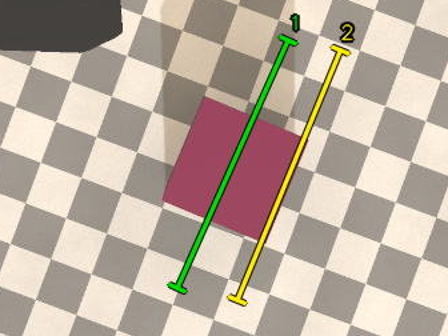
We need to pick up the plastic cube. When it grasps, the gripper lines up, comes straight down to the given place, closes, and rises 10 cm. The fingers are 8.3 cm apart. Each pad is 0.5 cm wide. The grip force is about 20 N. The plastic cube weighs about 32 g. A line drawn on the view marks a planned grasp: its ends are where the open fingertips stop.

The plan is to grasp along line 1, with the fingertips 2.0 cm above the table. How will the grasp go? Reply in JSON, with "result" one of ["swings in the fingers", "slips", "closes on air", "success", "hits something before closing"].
{"result": "success"}
